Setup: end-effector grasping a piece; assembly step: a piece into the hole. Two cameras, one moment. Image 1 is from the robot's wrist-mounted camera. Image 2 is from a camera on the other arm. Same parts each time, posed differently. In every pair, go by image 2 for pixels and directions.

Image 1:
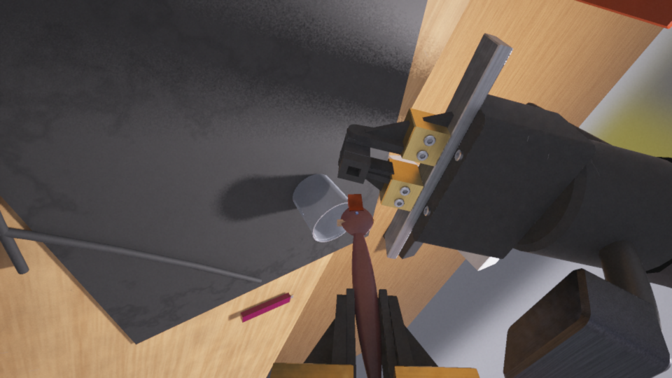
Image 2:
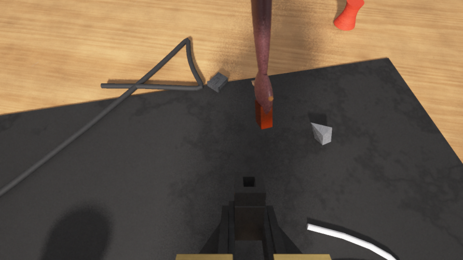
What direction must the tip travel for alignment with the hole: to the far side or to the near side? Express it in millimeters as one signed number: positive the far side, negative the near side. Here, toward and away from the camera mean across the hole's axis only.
-0.5
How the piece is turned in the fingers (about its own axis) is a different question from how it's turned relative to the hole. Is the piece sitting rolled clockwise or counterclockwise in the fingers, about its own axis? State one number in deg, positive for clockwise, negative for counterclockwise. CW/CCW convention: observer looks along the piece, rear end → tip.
0
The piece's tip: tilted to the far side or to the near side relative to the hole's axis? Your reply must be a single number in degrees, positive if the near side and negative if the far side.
-9
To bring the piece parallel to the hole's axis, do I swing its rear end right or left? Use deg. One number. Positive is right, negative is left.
5
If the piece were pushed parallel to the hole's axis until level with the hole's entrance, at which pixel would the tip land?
(260, 181)
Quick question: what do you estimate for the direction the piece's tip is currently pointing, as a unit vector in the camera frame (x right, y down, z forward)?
[0.10, 0.83, 0.55]
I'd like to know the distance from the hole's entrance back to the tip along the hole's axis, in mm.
23.0 mm

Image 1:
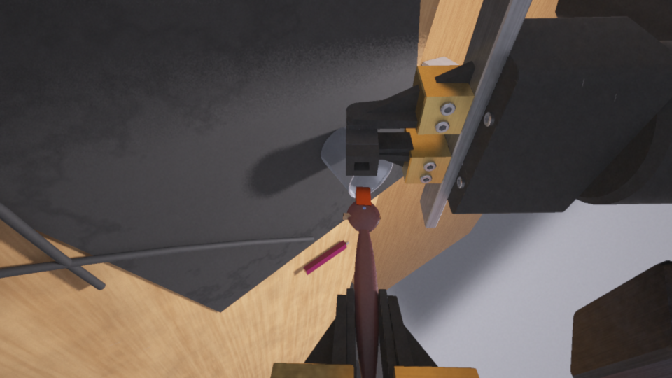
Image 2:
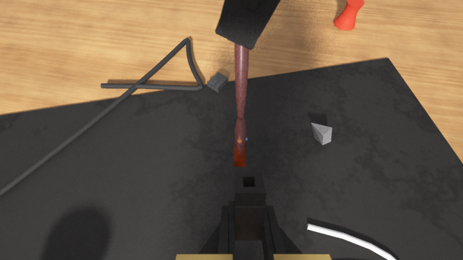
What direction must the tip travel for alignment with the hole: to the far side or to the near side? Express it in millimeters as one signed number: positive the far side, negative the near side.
0.5
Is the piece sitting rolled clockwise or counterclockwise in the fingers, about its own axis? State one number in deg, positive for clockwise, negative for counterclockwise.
4
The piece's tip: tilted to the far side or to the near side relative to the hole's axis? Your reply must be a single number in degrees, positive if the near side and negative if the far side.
0
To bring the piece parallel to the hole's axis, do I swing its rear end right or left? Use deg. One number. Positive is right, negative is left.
0
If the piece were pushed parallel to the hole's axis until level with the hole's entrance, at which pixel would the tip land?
(239, 181)
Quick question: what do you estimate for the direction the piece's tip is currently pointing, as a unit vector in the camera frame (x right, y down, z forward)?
[0.00, 0.91, 0.43]
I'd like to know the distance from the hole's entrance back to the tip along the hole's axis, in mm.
8.3 mm

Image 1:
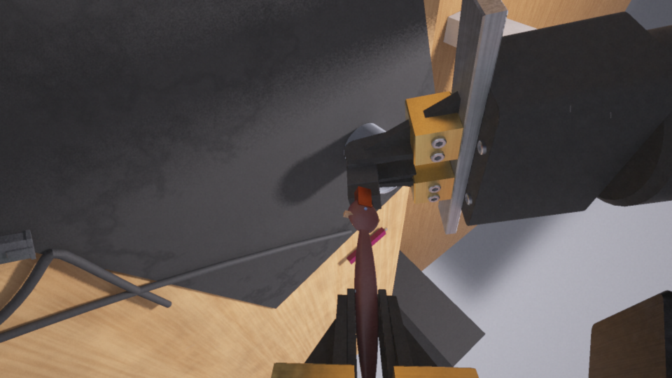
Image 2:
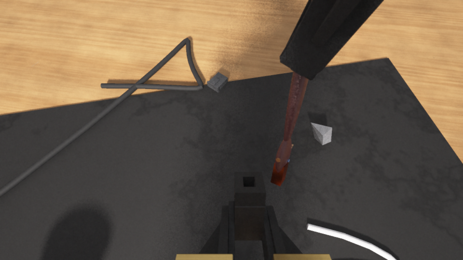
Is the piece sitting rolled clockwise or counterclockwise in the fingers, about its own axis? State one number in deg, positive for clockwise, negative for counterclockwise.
20
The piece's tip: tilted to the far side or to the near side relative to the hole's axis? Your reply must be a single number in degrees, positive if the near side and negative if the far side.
2
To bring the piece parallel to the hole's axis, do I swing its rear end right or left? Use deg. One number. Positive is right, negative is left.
-5
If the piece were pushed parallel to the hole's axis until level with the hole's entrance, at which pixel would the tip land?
(277, 182)
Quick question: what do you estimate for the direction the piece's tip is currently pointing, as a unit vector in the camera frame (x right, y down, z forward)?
[-0.10, 0.91, 0.41]
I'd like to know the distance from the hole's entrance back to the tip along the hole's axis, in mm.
0.4 mm

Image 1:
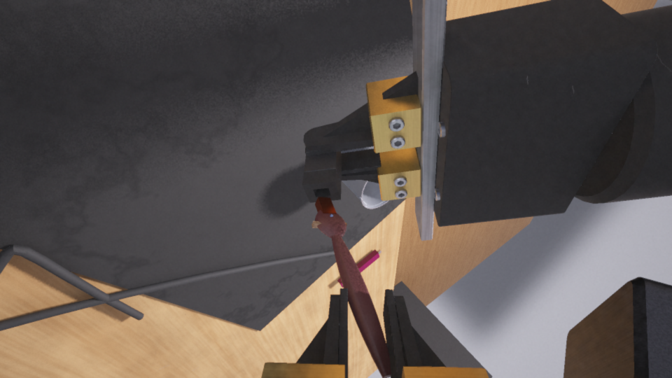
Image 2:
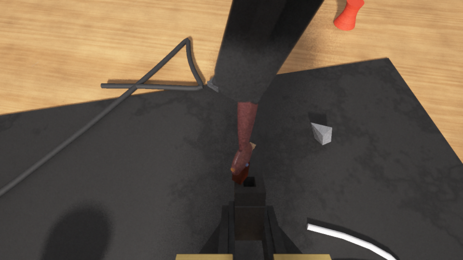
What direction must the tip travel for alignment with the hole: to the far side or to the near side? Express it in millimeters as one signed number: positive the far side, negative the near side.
-0.3
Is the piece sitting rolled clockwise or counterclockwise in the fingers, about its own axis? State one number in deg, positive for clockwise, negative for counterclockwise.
23
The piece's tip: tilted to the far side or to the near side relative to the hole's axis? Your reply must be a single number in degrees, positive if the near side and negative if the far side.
-19
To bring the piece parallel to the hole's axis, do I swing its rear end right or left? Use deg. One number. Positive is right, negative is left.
-3
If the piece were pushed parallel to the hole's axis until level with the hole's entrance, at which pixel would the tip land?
(239, 180)
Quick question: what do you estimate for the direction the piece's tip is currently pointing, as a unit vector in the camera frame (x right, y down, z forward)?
[-0.04, 0.71, 0.70]
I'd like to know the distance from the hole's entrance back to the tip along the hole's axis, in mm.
1.1 mm
